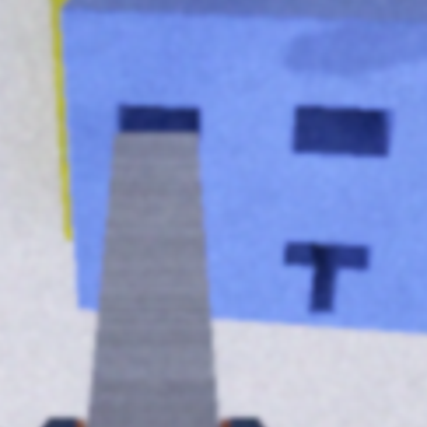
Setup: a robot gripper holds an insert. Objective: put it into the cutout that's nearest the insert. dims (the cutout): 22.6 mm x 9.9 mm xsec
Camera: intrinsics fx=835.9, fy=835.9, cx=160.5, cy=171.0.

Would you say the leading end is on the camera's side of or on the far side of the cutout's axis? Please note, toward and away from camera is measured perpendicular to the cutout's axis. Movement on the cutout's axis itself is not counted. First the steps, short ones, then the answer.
Leading end at [156, 146], cutout at [159, 122]
Gap along the axis ≈ 23.9 mm
Pushed straight in, it lands at [166, 106]
Its miss has a component of 17.3 px towards the camera
Scale that way ≈ 3.36 px/mm
Offset = 17.3 / 3.36 = 5.1 mm
Answer: Camera's side
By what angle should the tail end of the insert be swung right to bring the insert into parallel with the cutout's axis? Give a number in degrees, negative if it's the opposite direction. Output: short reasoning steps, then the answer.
Leading end at [156, 146]
50 mm back along its center line: [154, 282]
If it were straight, that would be at [126, 262]
The difference has a component of 32.7 px right
At about 5.2 px/mm, that's 32.7 / 5.2 = 6.3 mm
Its tail end leans asin(6.3 / 50) = 7° that way, so its leading end points left
Answer: -7
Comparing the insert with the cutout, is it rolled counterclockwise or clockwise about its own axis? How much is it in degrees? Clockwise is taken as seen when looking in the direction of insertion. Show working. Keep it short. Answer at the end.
Across its leading end, its midline runs from [114, 146] to [198, 146]
Matched to the cutout, that would run from [114, 146] to [198, 146]
So it's rolled about 0°
Answer: 0°
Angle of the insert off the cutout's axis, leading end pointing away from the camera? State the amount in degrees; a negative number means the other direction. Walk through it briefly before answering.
Leading end at [156, 146]
50 mm back along its center line: [154, 282]
If it were straight, that would be at [126, 262]
The difference has a component of 13.3 px away from the camera
At about 4.24 px/mm, that's 13.3 / 4.24 = 3.1 mm
Its tail end leans asin(3.1 / 50) = 4° that way, so its leading end points towards the camera
Answer: -4
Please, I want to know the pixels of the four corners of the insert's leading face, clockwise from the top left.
[113, 132], [198, 132], [197, 159], [114, 159]
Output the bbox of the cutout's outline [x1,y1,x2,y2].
[117, 103, 201, 141]
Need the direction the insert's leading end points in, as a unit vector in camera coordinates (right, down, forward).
[0.00, -0.55, 0.83]
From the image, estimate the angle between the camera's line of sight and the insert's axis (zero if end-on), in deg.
32°
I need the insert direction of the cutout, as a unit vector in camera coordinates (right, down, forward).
[0.11, -0.47, 0.87]
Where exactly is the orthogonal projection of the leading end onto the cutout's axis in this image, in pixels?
[148, 163]
